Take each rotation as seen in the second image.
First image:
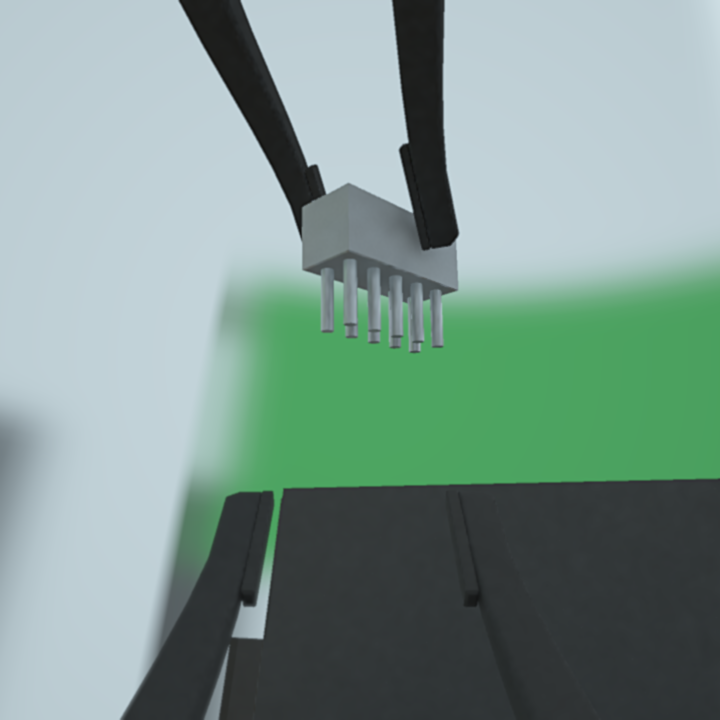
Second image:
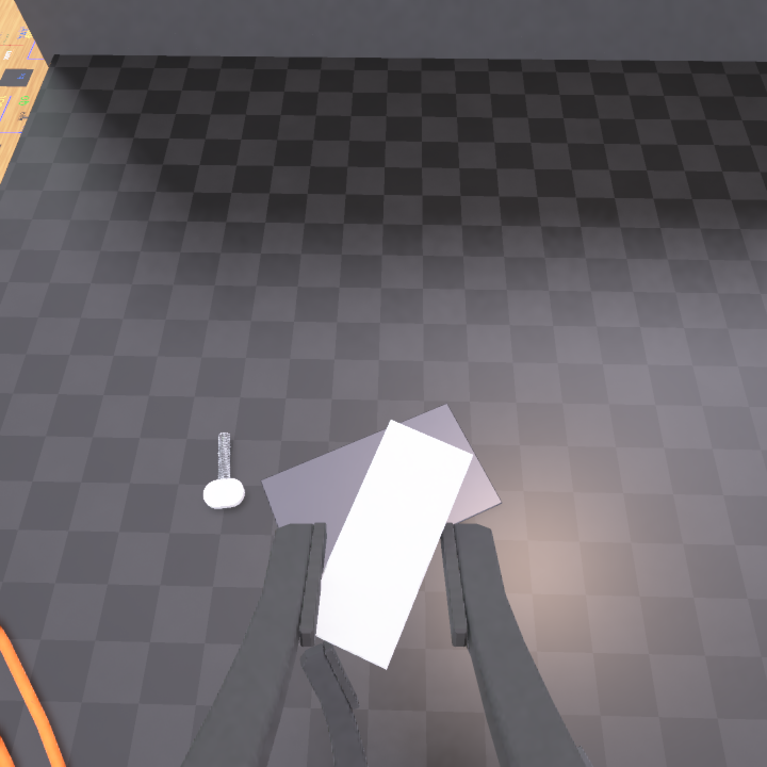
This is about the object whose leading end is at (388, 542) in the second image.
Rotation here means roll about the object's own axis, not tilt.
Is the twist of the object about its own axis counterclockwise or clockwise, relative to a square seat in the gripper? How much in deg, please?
clockwise, 24°
